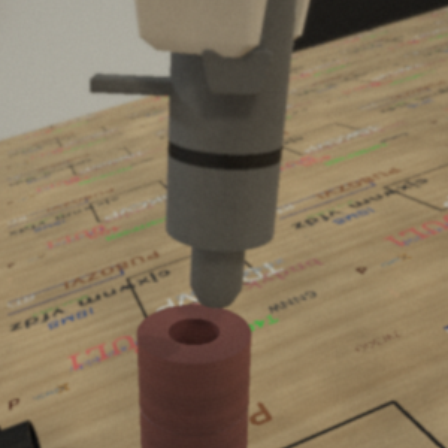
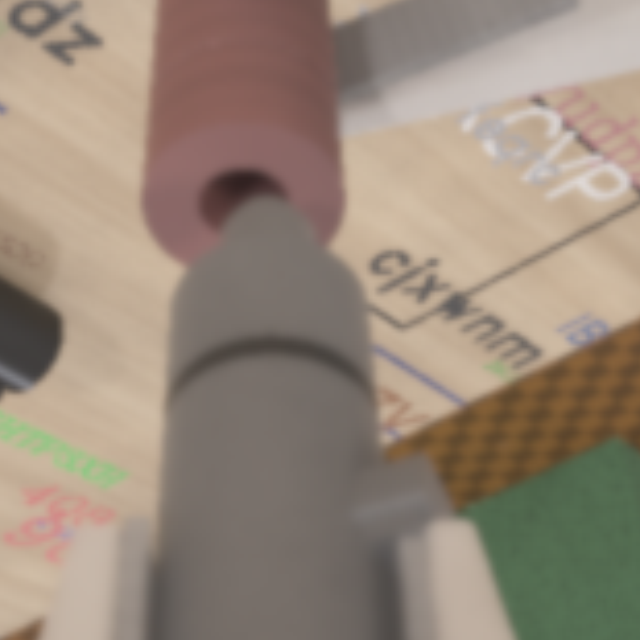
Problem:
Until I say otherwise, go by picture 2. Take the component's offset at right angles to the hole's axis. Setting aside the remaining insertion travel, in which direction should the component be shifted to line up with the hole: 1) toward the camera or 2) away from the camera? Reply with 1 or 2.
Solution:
2

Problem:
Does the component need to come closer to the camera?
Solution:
No.

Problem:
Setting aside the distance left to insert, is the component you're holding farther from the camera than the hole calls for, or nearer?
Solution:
Nearer

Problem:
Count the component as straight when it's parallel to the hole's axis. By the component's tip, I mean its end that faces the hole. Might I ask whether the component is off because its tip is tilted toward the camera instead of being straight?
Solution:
No

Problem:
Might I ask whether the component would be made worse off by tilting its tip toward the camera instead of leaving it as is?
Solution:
No

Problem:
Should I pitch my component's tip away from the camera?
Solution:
No.

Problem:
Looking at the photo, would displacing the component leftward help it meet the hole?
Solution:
Yes

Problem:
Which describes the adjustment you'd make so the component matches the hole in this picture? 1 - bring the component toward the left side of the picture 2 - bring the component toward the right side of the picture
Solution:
1
